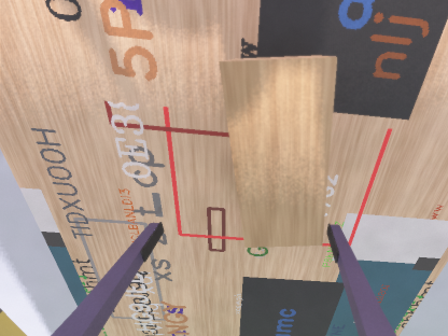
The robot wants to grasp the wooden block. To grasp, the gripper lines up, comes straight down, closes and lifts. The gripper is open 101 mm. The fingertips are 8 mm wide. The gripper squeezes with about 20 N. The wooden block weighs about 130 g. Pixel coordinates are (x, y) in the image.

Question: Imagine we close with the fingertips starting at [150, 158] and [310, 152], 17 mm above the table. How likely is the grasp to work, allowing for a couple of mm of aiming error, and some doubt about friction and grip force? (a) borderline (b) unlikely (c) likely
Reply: b
